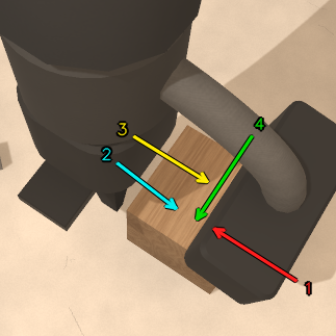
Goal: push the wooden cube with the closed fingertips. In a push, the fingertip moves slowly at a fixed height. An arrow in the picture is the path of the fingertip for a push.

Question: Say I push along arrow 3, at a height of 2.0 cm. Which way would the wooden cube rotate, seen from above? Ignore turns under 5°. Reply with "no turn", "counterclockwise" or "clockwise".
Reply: clockwise
